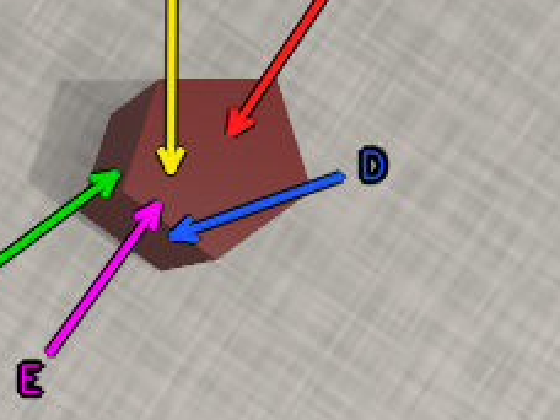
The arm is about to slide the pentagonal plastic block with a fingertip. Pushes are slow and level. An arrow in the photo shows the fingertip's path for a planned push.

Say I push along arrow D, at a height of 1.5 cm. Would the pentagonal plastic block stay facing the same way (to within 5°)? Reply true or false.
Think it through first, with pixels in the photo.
The push goes from (340, 176) to (173, 235).
In the photo, it goes mostly left.
The center of mass is at (187, 173). Projected to the push's height, it's at (180, 175).
The push's line passes below the center of mass.
Pushing left, below the center of mass, turns it clockwise.
Answer: false
